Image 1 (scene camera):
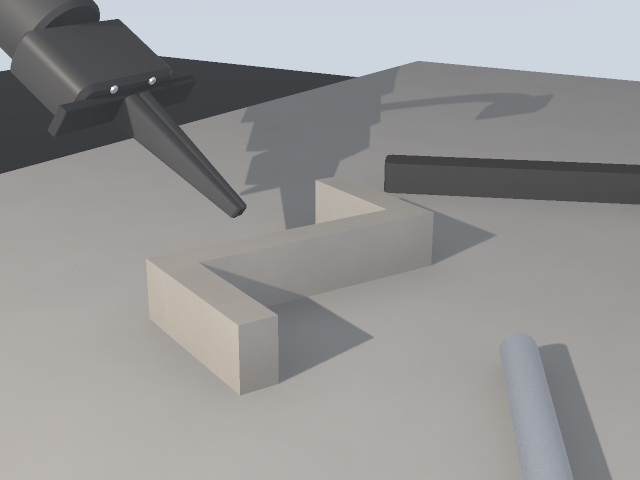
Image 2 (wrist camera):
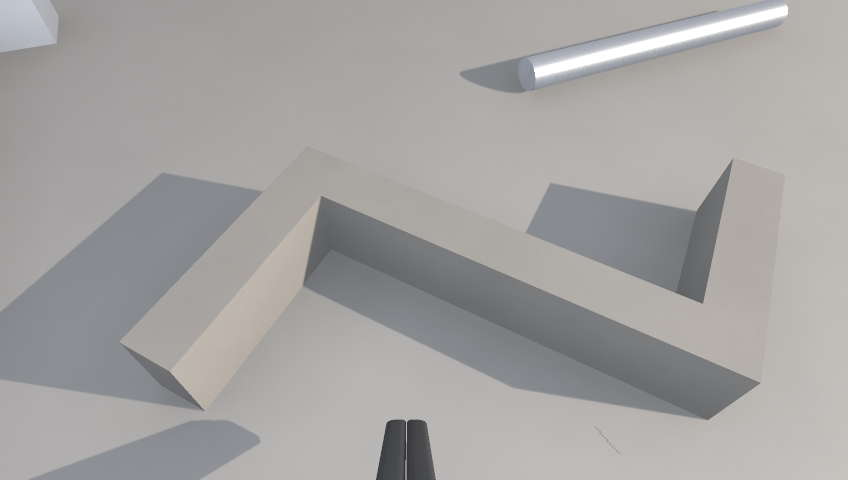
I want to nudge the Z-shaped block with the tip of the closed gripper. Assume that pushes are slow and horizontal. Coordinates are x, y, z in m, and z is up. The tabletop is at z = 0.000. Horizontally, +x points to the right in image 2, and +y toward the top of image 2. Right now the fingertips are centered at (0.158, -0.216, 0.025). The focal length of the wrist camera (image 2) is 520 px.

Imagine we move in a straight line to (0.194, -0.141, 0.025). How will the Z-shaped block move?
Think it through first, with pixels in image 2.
The push goes from (406, 429) to (513, 214).
In image 2, it goes mostly up.
The center of mass is at (493, 273). Projected to the push's height, it's at (497, 256).
The push's line passes through the center of mass.
Pushing up, through the center of mass, slides it with almost no turn.
Answer: It slides along with almost no turn.

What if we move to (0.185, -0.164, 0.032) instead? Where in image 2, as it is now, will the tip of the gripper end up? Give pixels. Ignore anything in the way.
(493, 258)

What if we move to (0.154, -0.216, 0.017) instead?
(389, 438)

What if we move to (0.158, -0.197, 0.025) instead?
(407, 361)

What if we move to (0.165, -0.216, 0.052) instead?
(437, 392)

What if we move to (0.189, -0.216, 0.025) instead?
(523, 430)
